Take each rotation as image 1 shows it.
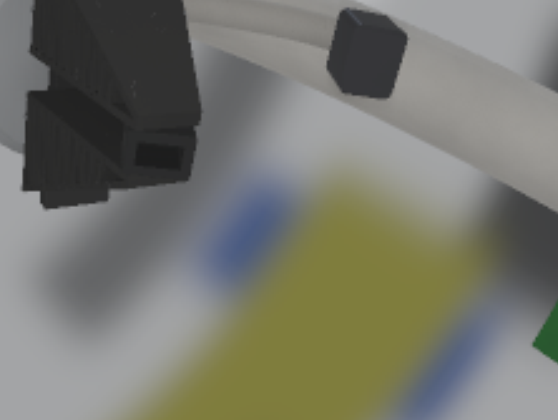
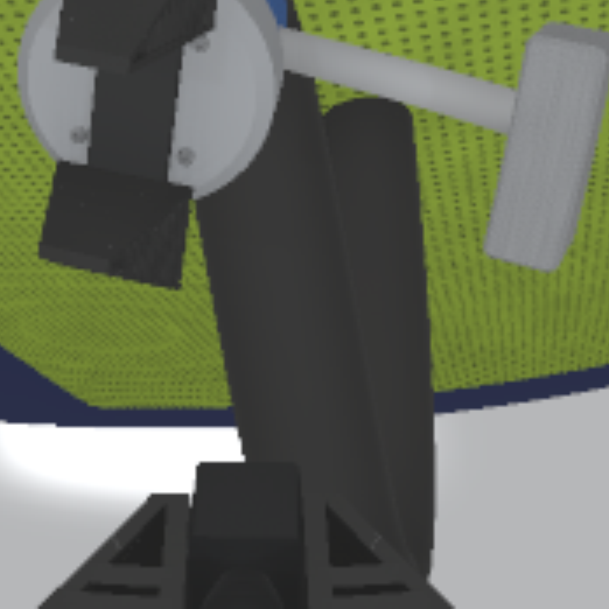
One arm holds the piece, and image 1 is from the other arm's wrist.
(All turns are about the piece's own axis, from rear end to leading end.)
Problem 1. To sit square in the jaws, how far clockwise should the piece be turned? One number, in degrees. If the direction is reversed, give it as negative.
0
